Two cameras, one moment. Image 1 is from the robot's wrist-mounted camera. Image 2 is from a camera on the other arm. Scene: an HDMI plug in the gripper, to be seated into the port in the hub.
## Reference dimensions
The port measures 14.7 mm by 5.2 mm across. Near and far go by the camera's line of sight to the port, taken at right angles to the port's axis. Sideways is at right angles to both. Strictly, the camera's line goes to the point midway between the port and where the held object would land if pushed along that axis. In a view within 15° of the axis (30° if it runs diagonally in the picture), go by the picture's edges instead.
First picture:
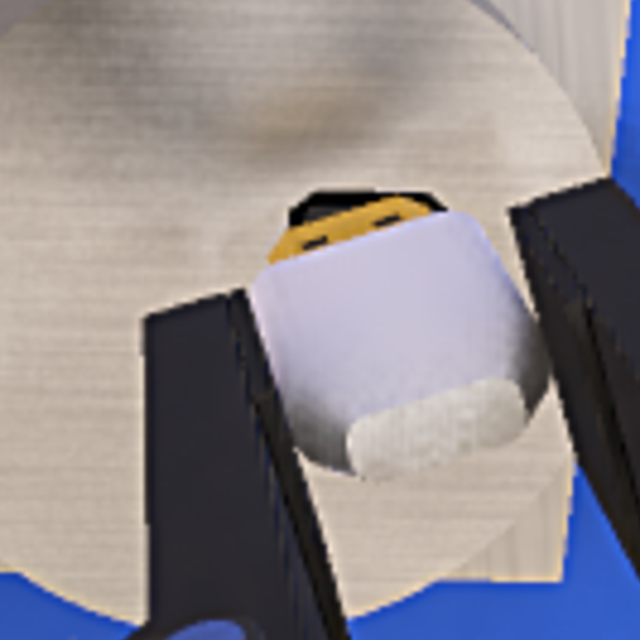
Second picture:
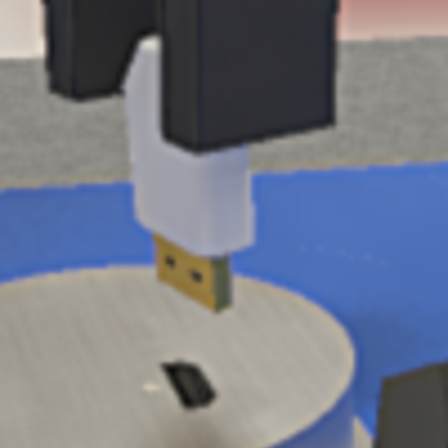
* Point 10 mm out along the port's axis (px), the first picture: (389, 260)
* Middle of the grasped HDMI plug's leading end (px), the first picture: (348, 235)
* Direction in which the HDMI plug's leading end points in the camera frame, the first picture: [-0.06, -0.37, 0.93]
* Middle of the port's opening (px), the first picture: (370, 218)
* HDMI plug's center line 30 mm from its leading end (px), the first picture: (424, 402)
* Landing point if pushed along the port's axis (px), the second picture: (202, 368)
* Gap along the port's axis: 11.4 mm
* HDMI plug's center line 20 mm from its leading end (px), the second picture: (188, 154)
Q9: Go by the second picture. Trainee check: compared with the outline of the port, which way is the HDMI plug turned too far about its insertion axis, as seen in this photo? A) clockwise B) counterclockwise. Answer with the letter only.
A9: B
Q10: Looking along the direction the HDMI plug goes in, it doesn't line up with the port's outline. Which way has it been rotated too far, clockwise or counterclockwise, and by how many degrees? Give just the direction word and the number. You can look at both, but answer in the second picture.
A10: counterclockwise 20
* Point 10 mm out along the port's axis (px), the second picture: (187, 316)
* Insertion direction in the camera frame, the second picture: [-0.01, 0.93, 0.37]
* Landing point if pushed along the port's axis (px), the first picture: (328, 188)
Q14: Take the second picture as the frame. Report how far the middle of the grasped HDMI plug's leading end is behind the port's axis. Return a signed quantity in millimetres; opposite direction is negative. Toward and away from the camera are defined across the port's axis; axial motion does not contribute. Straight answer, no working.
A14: 4.5
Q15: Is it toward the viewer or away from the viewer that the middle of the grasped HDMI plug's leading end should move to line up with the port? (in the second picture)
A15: Toward
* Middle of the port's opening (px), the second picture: (190, 383)
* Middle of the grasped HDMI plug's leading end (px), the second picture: (199, 292)
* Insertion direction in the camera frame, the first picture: [-0.03, -0.33, 0.94]
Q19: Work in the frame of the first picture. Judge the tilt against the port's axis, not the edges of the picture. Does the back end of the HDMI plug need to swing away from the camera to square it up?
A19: No
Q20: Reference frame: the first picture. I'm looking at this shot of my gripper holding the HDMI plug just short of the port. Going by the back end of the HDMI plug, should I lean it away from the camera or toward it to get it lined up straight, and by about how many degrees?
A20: Toward the camera, 3°
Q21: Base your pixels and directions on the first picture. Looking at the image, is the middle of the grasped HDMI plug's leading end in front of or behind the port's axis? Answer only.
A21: In front
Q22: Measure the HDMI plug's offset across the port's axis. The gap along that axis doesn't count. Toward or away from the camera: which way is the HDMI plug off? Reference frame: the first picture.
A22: Toward the camera
